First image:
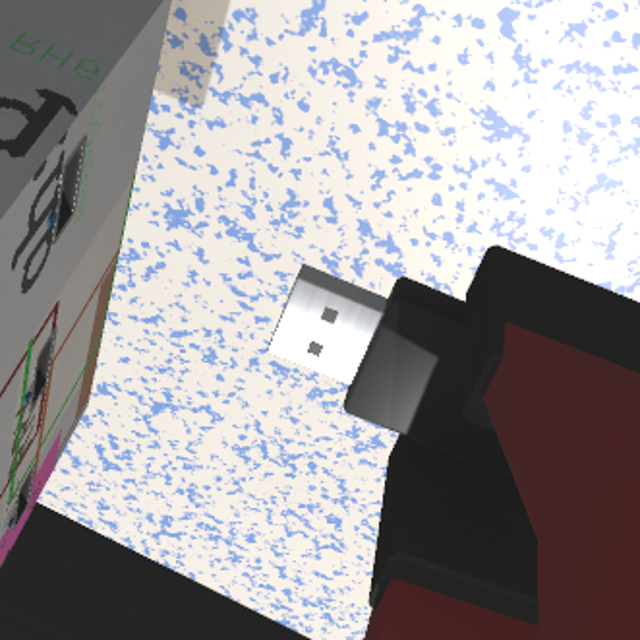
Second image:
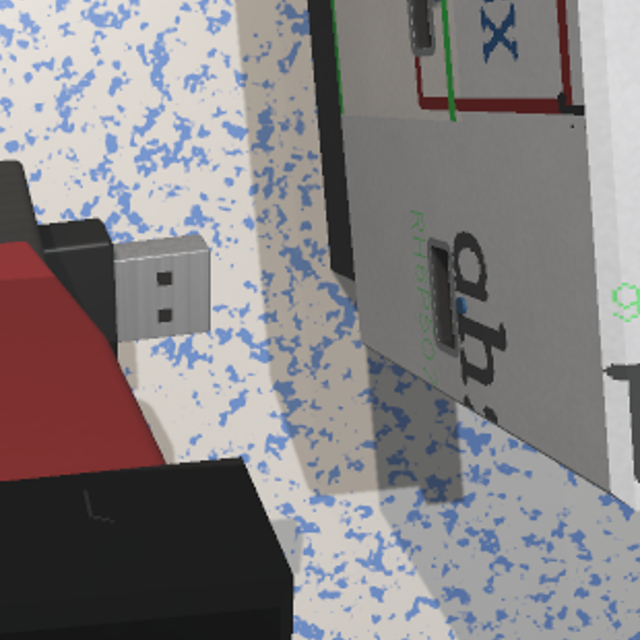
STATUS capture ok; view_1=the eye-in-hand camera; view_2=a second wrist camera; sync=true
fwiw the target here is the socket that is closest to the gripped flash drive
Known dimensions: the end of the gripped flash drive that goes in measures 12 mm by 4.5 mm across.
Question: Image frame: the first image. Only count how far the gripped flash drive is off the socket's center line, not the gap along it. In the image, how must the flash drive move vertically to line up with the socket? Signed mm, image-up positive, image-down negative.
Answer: +4.0 mm
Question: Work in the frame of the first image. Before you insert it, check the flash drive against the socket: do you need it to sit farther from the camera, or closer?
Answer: Closer
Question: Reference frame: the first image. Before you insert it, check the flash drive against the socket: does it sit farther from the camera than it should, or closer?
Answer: Farther
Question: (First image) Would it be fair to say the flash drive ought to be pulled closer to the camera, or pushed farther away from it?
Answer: pulled
